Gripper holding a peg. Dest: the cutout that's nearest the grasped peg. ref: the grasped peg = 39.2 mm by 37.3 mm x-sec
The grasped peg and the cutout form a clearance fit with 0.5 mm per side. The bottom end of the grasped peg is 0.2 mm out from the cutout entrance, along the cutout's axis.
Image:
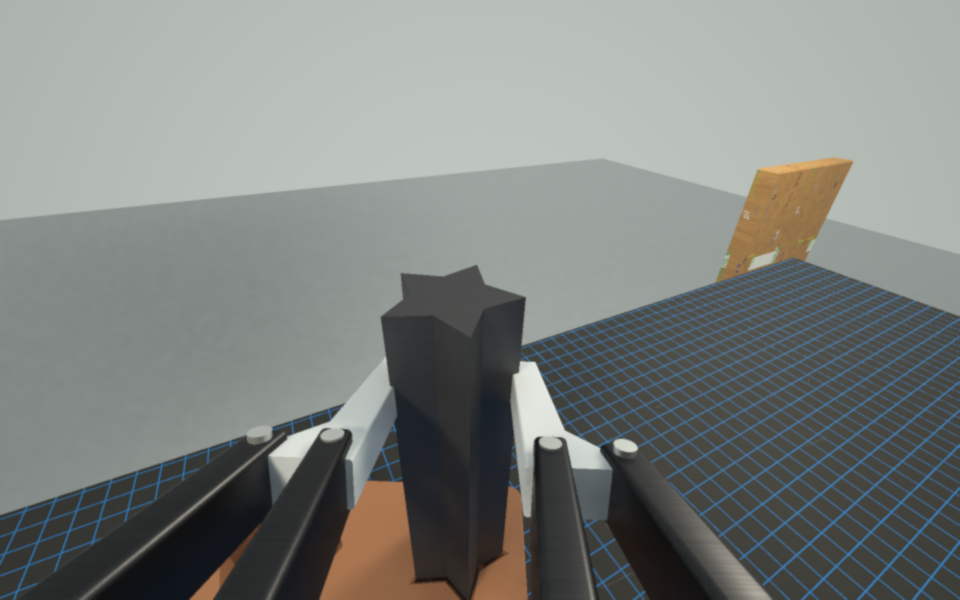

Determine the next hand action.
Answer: It's lined up and straight, so push it straight in.
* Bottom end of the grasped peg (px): (457, 550)
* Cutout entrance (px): (456, 551)
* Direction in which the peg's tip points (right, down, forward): [-0.02, 0.86, 0.51]
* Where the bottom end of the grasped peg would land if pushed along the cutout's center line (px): (457, 550)
